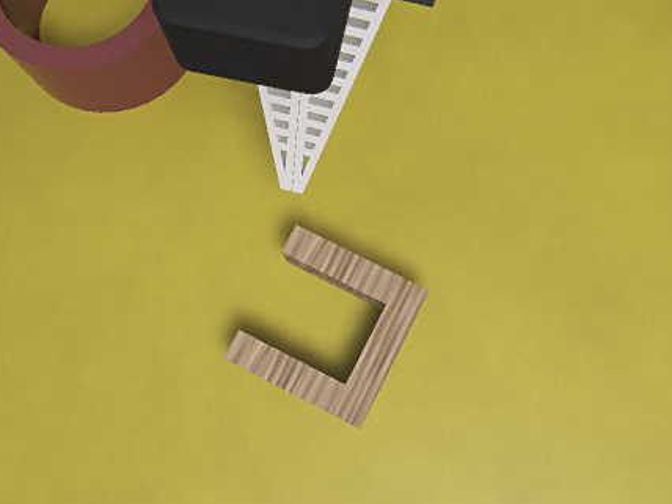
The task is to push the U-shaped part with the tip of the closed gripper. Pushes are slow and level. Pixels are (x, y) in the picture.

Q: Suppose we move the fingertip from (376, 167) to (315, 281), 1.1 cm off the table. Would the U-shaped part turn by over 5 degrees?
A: Yes
